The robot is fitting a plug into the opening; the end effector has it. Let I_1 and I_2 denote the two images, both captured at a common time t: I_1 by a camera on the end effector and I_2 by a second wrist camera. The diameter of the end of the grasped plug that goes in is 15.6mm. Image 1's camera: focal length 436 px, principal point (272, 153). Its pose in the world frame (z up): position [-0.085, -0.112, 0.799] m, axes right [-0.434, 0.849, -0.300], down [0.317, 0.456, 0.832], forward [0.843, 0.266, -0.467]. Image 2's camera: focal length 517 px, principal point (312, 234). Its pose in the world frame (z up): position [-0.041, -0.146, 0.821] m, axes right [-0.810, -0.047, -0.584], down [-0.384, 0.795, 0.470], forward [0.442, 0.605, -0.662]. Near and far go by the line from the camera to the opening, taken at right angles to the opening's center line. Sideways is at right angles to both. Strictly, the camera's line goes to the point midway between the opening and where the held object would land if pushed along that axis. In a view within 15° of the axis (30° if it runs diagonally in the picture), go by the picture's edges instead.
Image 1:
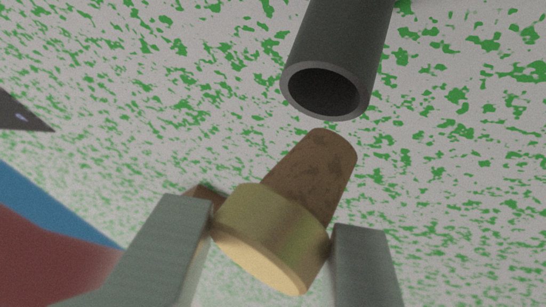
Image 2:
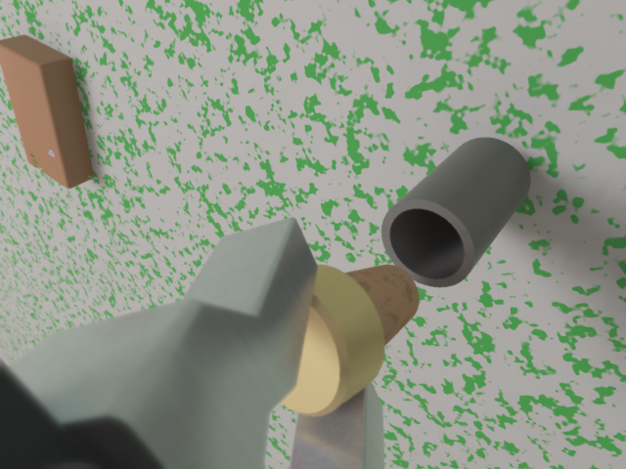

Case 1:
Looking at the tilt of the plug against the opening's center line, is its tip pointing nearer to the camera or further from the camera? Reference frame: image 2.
Further

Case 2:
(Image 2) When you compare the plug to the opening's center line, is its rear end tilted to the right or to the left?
Left

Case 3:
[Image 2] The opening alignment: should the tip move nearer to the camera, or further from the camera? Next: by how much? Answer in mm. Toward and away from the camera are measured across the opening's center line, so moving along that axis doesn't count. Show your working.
Image 2: tip at (392, 293), opening at (425, 244)
Image 1: tip at (332, 147), opening at (323, 93)
Let g be the gap along the axis, d the offset away from image 2's camera, and s the offset to the right in image 2
s ≈ 1.5 mm
In image 2 it looks 11.2 mm out along the axis: 0.65 g + 0.76 d - 0.01 s = 11.2
In image 1 it looks 5.3 mm across the axis (right is positive): 0.72 d + 0.7 s = 5.3
Solving: g = 10.4 mm, d = 5.9 mm
Answer: Nearer, 5.9 mm
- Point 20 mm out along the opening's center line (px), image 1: (297, 172)
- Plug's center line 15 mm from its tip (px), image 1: (294, 202)
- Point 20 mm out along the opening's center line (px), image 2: (374, 300)
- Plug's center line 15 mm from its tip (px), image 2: (344, 319)
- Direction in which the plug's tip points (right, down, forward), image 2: [0.65, -0.21, 0.73]
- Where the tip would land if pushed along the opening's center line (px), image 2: (416, 266)
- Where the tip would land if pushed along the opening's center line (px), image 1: (343, 108)
